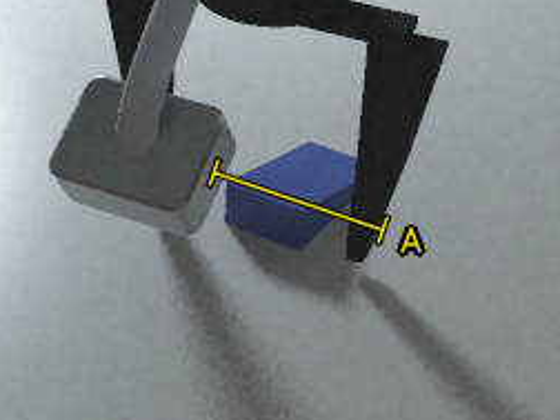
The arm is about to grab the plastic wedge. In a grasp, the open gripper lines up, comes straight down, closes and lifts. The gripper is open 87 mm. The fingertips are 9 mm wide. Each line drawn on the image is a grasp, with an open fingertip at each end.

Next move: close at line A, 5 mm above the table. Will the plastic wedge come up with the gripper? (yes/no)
yes
